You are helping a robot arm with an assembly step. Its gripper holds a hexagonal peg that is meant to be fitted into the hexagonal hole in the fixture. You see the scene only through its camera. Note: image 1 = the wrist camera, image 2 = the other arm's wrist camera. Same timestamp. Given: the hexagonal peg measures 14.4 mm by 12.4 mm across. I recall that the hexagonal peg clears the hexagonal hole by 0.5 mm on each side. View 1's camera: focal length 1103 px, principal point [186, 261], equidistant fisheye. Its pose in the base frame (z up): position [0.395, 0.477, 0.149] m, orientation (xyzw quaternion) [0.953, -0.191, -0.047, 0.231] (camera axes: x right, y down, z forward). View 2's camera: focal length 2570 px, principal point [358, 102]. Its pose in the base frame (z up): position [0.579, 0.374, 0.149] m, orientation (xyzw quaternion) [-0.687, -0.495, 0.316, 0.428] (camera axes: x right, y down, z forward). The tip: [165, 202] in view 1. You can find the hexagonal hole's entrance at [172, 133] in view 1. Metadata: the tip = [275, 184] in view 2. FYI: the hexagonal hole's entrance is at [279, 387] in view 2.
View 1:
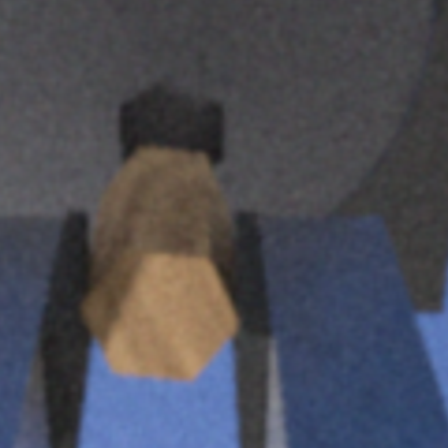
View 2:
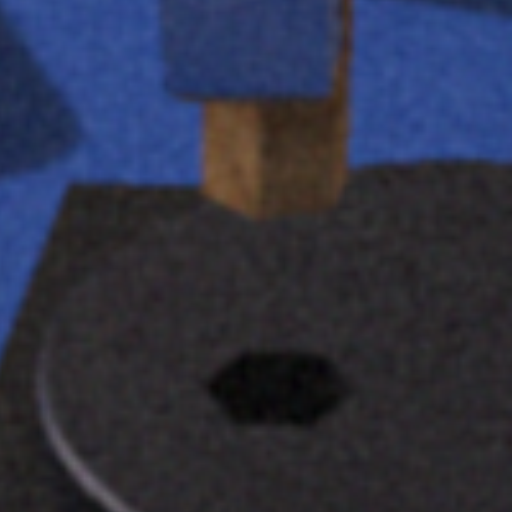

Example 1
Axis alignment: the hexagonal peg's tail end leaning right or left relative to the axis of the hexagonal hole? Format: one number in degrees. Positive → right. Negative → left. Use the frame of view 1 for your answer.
0

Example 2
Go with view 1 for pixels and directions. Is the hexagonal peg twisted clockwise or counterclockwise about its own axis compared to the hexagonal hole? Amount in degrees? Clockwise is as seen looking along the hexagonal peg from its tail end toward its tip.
counterclockwise, 23°

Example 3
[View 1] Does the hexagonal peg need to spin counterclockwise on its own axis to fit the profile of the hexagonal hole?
no

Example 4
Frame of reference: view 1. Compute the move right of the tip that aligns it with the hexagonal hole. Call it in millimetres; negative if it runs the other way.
0

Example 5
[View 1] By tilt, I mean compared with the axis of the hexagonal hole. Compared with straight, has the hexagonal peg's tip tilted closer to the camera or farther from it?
Farther from the camera.

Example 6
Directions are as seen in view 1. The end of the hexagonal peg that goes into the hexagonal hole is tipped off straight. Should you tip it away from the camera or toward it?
toward

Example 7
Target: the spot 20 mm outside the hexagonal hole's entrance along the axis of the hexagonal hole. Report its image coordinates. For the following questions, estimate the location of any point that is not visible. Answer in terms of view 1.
[169, 195]

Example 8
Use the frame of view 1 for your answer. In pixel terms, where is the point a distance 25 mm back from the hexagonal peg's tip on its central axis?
[160, 305]

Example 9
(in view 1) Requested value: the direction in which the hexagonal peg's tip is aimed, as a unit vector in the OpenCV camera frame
[0.00, -0.42, 0.91]

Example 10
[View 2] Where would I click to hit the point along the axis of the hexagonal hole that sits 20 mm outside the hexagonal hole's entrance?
[275, 205]

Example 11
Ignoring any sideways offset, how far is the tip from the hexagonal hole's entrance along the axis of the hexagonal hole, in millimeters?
22 mm

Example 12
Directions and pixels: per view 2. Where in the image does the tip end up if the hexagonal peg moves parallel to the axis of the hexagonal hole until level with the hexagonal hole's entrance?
[280, 385]

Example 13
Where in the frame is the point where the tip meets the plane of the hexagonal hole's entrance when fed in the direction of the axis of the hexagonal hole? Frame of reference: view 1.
[169, 132]

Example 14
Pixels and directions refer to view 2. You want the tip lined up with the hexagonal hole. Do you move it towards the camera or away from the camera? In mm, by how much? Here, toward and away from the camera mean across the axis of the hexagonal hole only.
0 mm
